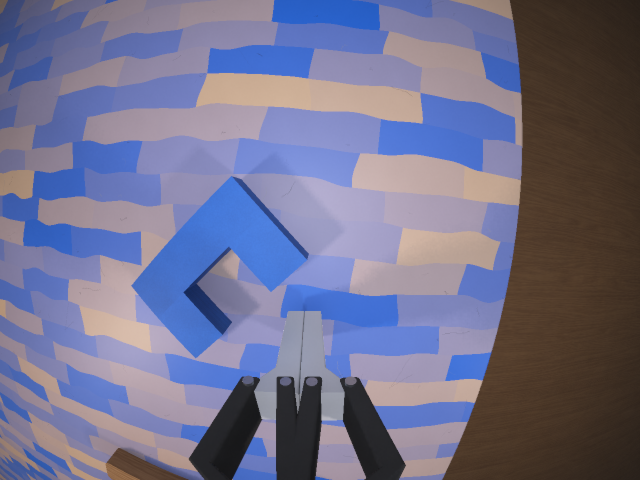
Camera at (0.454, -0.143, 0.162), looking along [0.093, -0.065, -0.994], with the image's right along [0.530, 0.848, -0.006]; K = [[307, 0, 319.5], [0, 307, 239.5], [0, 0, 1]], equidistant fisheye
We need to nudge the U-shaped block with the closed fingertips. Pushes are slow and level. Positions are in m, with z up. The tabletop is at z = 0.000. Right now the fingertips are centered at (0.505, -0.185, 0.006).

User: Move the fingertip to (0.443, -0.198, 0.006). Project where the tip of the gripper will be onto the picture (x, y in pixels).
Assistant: (222, 242)

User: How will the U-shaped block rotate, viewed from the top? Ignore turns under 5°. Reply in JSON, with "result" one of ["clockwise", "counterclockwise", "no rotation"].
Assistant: {"result": "counterclockwise"}
